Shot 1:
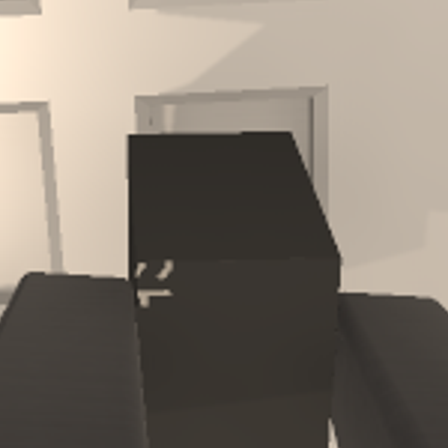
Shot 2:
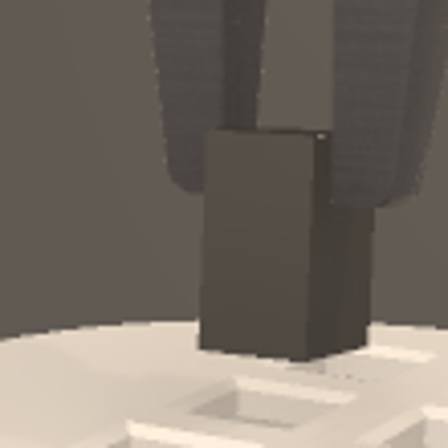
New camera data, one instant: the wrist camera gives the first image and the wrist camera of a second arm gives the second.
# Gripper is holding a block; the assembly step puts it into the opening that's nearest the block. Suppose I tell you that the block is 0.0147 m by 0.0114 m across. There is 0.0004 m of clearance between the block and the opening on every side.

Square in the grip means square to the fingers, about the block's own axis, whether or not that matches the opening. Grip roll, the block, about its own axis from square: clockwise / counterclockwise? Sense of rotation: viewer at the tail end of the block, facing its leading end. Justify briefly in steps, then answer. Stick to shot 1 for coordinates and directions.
Across its leading end, its midline runs from x=128, y=231 to x=286, y=228
Square in the fingers, that would run from x=128, y=224 to x=285, y=235
So it's rolled about 5° counterclockwise
So: counterclockwise

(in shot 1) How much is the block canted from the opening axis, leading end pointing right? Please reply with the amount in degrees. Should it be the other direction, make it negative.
-1

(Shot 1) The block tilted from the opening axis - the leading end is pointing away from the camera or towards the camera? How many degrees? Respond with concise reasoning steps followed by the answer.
Leading end at x=207, y=229
20 mm back along its center line: x=233, y=363
If it were straight, that would be at x=222, y=345
The difference has a component of 20.3 px away from the camera
At about 15.38 px/mm, that's 20.3 / 15.38 = 1.3 mm
Its tail end leans asin(1.3 / 20) = 4° that way, so its leading end points towards the camera
So: towards, 4 degrees

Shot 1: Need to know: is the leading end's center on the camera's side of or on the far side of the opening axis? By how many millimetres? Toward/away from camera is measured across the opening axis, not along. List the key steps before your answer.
Shot 1: leading end at x=207, y=229, opening at x=234, y=204
Shot 2: leading end at x=284, y=348, opening at x=261, y=401
Let g be the gap along the axis, d the offset away from shot 1's camera, and s the offset to the right in shot 1
s ≈ -2.3 mm
In shot 1 it looks 1.4 mm out along the axis: 0.33 g + 0.94 d + 0.03 s = 1.4
In shot 2 it looks 5.3 mm out along the axis: 0.97 g + 0.22 d + 0.07 s = 5.3
Solving: g = 5.7 mm, d = -0.4 mm
So: camera's side, 0.4 mm

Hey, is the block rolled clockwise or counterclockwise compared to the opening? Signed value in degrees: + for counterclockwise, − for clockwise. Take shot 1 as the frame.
-3

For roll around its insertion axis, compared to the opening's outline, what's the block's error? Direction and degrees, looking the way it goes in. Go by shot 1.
Clockwise 3°
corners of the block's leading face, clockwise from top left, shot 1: x=127, y=134, x=291, y=131, x=282, y=318, x=129, y=322
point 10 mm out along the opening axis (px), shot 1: x=243, y=251
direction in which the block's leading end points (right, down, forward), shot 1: [-0.04, -0.47, 0.88]
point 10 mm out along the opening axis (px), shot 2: x=265, y=302
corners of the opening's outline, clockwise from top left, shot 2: x=171, y=407, x=238, y=378, x=348, y=395, x=286, y=426
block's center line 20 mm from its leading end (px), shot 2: x=293, y=145
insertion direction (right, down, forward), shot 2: [-0.04, 0.99, 0.12]
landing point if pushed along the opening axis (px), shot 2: x=282, y=405
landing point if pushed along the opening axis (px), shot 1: x=204, y=204

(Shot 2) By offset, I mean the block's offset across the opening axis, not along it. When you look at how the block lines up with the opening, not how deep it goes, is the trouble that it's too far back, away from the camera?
No

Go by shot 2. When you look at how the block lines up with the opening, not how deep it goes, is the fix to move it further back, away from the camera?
Yes
